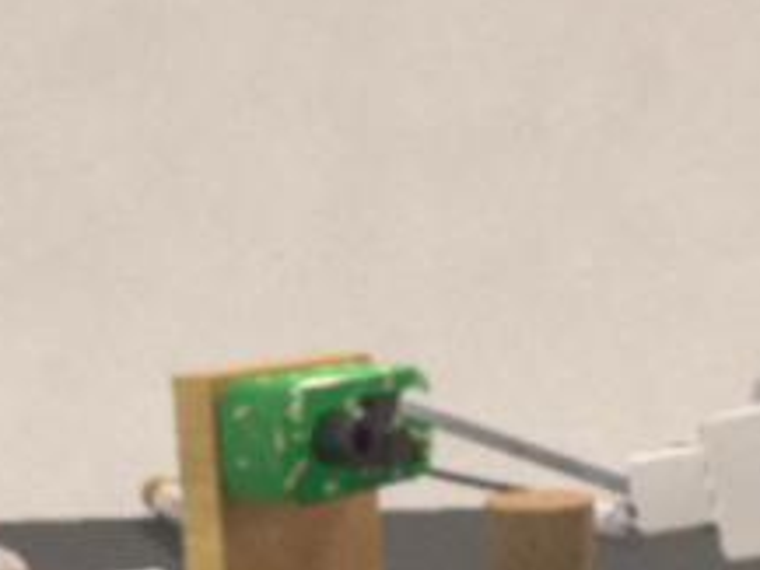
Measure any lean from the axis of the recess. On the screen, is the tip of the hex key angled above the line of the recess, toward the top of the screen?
Yes
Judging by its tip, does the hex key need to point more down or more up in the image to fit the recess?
down
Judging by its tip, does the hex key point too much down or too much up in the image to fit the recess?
up
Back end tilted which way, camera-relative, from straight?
Away from the camera.
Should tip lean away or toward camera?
away
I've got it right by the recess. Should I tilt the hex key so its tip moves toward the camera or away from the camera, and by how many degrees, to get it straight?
Tip away from the camera, 4°
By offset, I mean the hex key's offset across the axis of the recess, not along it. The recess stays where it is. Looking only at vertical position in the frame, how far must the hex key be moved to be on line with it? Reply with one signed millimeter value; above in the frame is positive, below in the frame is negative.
-8 mm
